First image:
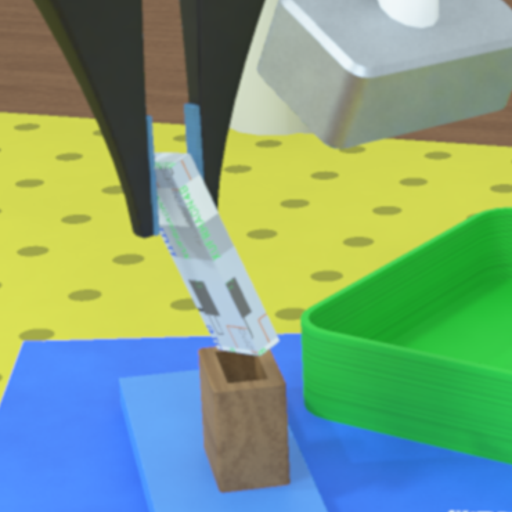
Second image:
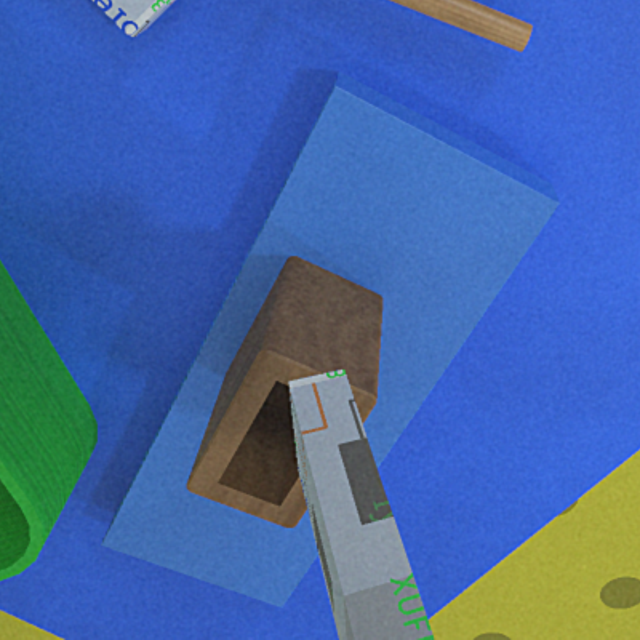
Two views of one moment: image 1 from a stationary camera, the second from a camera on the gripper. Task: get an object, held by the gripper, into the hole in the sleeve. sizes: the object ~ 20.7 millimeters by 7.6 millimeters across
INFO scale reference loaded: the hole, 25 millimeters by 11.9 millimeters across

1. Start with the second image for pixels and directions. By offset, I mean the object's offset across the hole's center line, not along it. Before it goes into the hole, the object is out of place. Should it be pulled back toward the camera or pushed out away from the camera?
Pushed out

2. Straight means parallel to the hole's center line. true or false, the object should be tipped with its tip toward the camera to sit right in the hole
false

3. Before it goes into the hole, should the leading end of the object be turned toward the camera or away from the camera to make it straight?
away

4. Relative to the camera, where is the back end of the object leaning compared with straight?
Away from the camera

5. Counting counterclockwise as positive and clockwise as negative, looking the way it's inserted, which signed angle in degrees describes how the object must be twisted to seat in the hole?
-29.0°

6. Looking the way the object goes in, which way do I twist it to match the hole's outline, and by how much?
Clockwise, 29.0°

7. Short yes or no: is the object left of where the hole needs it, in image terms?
No

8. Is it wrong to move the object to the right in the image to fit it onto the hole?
Yes

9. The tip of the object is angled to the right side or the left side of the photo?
It is angled to the left side.

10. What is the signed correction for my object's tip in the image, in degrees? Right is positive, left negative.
19.9°

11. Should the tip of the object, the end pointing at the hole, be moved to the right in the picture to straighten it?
Yes
